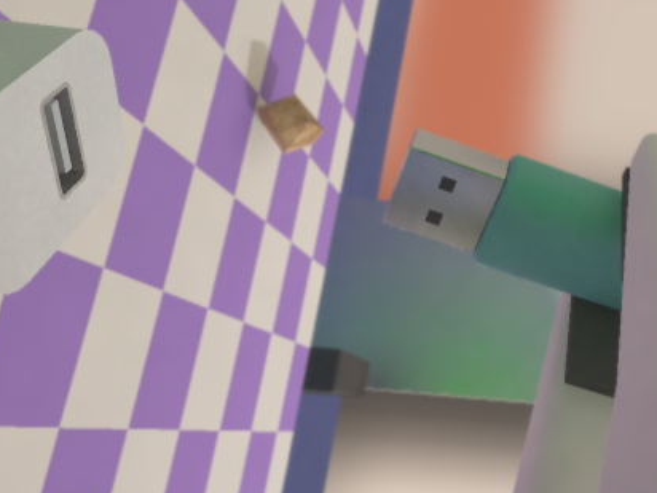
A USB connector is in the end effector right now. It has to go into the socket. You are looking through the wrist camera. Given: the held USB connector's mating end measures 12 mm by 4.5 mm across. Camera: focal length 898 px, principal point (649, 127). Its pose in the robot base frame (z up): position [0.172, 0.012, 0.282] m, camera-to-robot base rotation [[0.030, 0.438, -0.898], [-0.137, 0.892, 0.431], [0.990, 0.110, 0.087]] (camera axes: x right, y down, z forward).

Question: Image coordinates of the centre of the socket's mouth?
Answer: (64, 141)

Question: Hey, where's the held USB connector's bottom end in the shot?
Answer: (398, 175)

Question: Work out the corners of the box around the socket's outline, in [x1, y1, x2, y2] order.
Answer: [42, 85, 84, 196]

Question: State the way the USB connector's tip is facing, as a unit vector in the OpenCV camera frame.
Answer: [-0.91, -0.35, -0.22]

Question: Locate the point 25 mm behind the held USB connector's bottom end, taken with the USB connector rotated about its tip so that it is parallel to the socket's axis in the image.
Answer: (603, 196)

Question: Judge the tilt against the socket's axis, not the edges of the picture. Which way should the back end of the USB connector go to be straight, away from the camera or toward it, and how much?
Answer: Toward the camera, 9 degrees.

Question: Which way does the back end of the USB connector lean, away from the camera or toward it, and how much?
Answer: Away from the camera, 9 degrees.

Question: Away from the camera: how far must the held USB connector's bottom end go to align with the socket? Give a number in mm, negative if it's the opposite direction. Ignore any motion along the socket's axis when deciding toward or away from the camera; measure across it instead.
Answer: +2

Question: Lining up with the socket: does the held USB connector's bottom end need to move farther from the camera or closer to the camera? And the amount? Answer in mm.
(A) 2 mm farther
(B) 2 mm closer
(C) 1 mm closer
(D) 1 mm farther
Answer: A

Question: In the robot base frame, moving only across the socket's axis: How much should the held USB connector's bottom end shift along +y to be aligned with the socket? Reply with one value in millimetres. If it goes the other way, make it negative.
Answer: +1

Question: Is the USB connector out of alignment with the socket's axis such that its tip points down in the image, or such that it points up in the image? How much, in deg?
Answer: Up, 13°

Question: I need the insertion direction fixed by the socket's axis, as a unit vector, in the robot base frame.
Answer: [0.00, 0.00, -1.00]

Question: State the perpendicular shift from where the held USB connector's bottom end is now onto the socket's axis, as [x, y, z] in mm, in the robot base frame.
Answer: [-1.5, 1.0, 0.0]

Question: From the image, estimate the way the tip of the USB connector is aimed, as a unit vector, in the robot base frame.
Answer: [0.02, -0.28, -0.96]

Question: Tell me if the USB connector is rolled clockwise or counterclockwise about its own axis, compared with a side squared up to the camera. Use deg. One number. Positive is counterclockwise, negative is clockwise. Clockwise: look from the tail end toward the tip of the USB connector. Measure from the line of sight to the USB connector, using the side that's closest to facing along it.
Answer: +36
